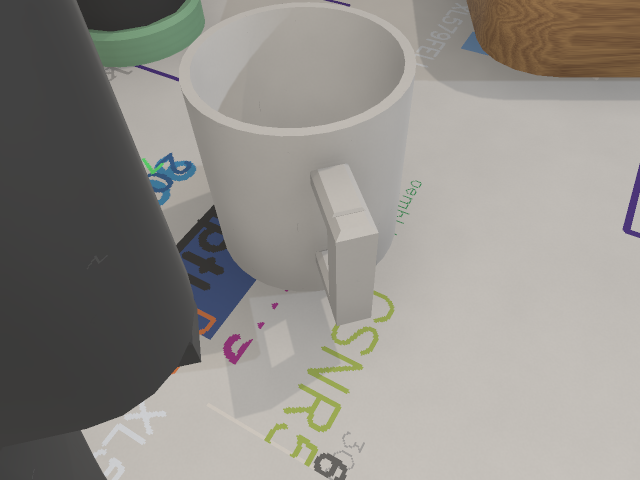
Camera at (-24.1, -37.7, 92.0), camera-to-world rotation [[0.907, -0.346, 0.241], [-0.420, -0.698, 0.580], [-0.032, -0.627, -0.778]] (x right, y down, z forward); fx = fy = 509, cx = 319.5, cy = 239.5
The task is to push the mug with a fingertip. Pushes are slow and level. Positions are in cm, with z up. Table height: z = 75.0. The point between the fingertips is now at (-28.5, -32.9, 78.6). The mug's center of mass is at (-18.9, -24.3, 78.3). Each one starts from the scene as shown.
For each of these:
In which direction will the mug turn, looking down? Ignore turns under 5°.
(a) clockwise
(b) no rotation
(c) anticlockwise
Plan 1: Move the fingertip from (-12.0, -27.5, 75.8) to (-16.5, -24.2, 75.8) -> c
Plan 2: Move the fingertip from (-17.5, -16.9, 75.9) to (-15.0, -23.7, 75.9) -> a
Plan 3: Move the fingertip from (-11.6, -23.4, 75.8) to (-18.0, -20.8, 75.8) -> c
